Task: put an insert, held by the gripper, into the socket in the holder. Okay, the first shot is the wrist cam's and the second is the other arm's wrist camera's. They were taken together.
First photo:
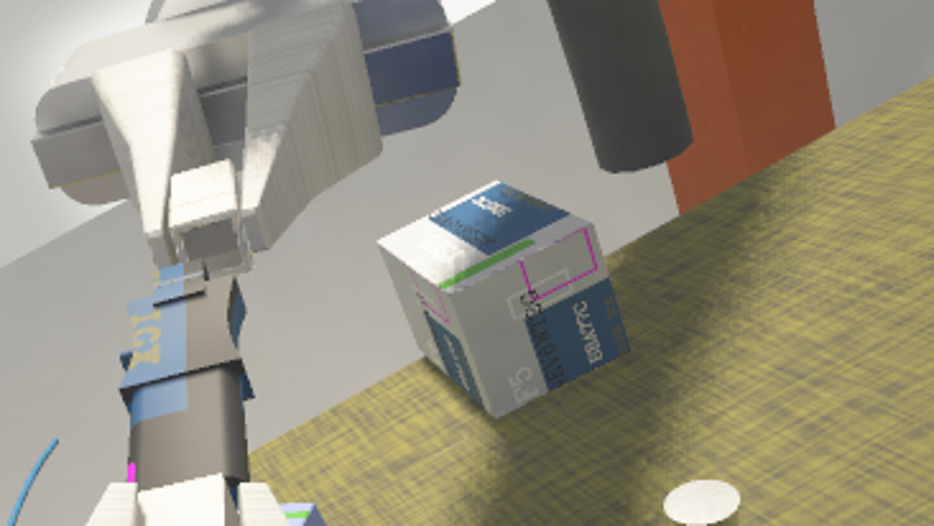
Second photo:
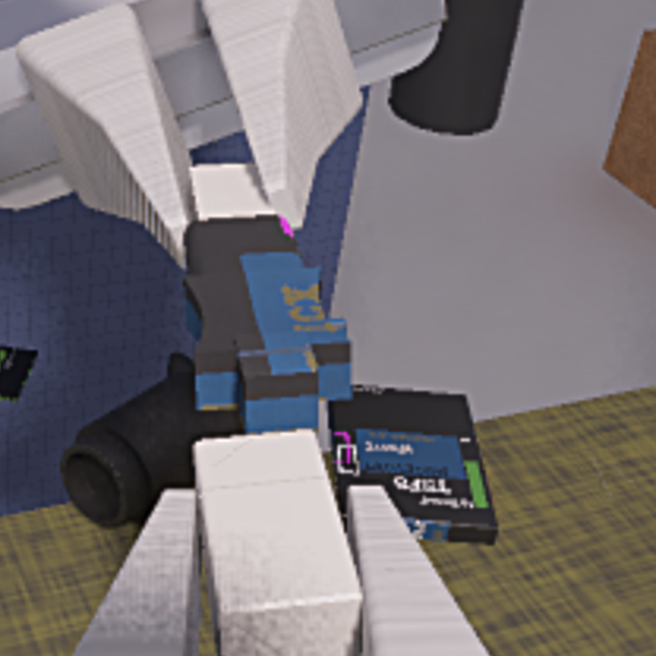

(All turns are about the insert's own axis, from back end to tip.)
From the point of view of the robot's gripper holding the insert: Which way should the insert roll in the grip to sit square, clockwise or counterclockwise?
clockwise
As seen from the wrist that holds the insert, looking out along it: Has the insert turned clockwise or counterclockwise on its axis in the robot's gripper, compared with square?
counterclockwise
